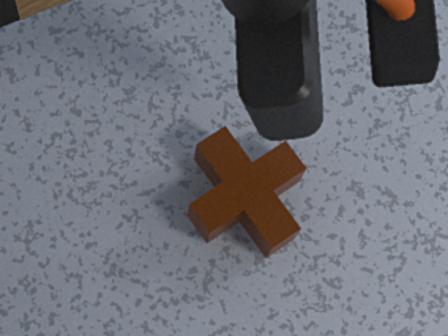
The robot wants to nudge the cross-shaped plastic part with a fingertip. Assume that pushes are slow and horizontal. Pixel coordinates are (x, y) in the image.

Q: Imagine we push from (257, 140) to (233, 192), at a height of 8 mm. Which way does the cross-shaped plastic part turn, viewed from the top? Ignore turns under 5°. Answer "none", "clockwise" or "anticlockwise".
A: anticlockwise

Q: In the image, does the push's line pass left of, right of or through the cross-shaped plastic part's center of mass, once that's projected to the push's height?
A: Left of it
